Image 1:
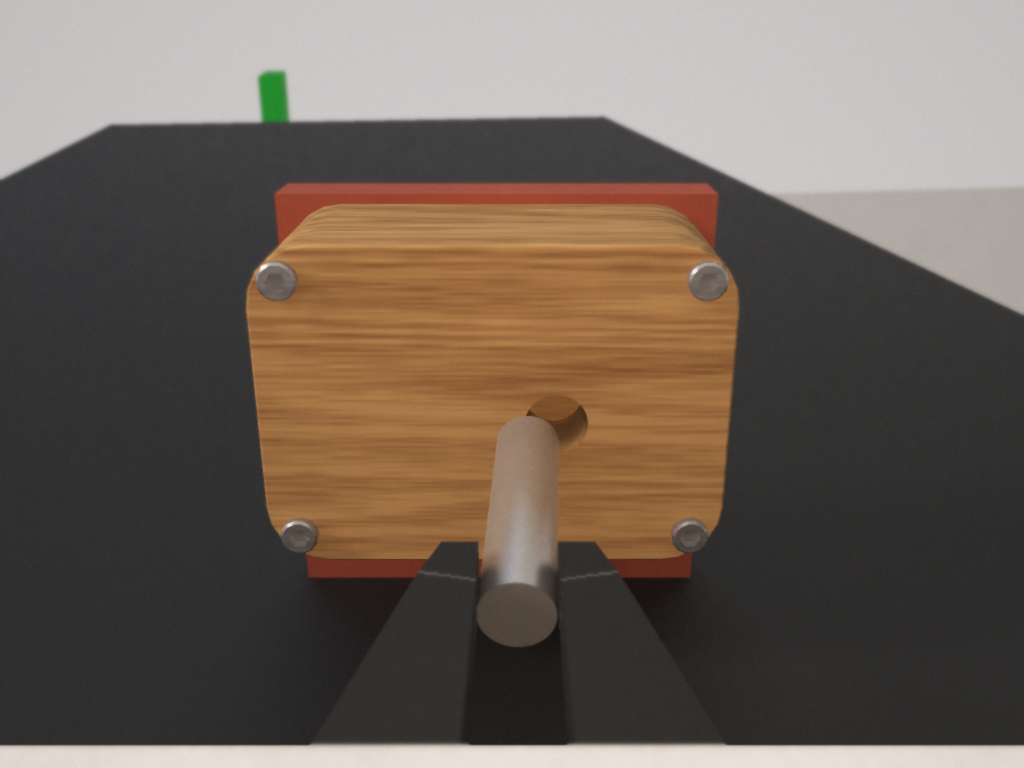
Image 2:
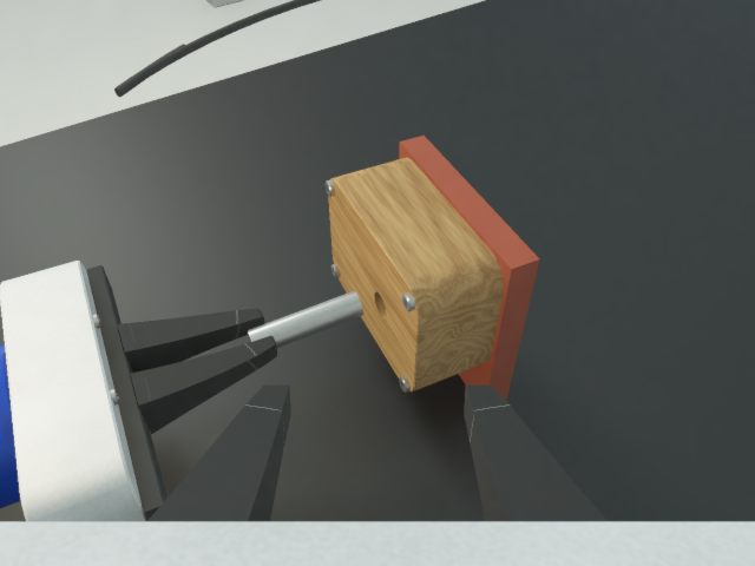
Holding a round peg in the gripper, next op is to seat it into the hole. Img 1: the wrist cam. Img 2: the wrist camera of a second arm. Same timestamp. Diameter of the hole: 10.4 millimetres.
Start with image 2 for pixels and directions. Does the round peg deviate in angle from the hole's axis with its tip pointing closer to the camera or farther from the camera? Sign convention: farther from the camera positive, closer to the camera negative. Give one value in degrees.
-6

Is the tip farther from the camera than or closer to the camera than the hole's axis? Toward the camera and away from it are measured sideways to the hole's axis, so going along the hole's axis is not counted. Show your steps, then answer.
Image 2: tip at (358,303), hole at (380,305)
Image 1: tip at (527,443), hole at (556,424)
Let g be the gap along the axis, d the offset away from image 2's camera, and s the offset downward in image 2
s ≈ -3.4 mm
In image 2 it looks 7.4 mm out along the axis: 0.96 g + 0.29 d = 7.4
In image 1 it looks -4.7 mm across the axis (right is positive): -0.72 d + 0.7 s = -4.7
Solving: g = 6.7 mm, d = 3.2 mm
So: farther
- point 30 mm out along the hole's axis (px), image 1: (564,512)
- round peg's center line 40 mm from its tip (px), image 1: (517,606)
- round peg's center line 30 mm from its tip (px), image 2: (282,331)
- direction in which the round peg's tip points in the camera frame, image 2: [0.92, -0.34, 0.20]
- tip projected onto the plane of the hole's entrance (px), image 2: (374,297)
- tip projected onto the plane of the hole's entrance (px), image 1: (527,426)
